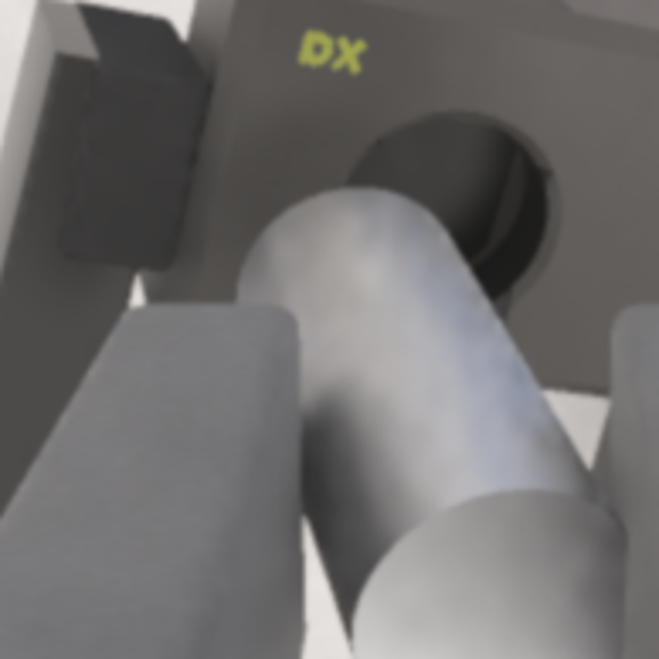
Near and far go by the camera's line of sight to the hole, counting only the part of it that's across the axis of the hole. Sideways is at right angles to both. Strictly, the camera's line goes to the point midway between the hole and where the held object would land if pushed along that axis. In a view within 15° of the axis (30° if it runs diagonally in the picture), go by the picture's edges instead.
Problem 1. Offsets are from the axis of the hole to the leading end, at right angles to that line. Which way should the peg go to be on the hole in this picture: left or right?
right

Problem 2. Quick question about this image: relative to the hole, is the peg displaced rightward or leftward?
It's displaced leftward.

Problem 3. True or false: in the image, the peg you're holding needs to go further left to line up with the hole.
False
